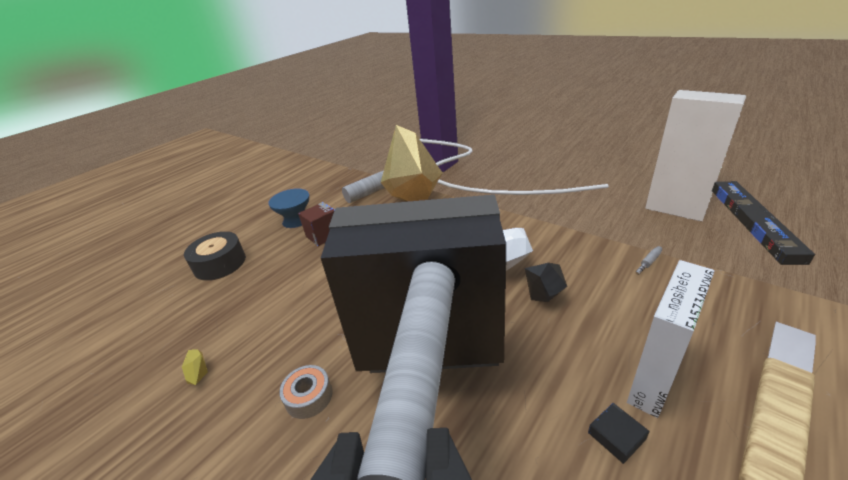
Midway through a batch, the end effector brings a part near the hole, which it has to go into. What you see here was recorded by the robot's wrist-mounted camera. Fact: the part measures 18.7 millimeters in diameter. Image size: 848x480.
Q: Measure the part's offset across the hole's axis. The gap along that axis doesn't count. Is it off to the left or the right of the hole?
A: left

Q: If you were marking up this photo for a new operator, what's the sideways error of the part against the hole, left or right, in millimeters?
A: Left, 2.8 mm

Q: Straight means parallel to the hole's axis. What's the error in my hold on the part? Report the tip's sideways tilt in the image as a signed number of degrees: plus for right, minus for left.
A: 9°

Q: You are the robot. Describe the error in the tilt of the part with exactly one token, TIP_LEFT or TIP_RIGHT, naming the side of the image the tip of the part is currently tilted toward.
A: TIP_RIGHT

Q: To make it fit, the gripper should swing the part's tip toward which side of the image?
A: Left

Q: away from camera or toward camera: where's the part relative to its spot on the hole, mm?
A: toward camera, 3.8 mm
